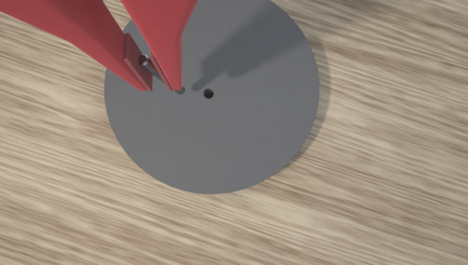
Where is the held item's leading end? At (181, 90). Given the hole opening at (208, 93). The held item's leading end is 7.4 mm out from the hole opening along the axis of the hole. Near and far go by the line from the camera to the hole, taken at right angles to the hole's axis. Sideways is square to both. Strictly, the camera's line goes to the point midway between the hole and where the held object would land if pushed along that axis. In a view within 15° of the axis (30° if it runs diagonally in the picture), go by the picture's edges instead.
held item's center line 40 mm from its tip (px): (144, 60)

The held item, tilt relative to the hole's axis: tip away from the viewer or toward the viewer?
toward
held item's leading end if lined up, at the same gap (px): (207, 90)
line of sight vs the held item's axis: 27°
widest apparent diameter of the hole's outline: 10 px
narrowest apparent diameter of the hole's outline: 10 px
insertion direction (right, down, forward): [-0.01, 0.11, 0.99]
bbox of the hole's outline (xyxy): [203, 88, 213, 98]
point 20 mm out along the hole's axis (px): (205, 83)
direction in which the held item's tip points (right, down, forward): [0.19, 0.16, 0.97]

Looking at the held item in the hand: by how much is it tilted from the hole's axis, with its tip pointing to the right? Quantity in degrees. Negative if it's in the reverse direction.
9
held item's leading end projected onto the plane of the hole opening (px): (183, 94)
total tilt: 12°
